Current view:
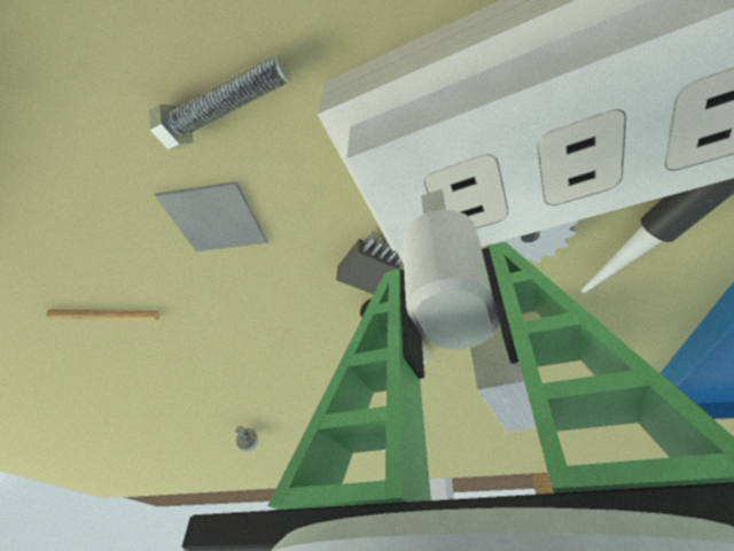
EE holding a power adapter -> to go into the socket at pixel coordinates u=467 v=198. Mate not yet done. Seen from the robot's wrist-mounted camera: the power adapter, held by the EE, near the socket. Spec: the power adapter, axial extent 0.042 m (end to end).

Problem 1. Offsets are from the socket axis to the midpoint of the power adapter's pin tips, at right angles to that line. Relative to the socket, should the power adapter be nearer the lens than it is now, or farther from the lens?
Farther
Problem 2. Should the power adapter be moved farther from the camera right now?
Yes
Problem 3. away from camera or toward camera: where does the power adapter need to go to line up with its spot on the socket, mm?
away from camera, 10.8 mm
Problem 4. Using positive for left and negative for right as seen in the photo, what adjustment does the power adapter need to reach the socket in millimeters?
-9.9 mm
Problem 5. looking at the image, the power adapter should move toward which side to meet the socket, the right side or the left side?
the right side
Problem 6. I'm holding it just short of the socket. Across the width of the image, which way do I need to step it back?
To the right.
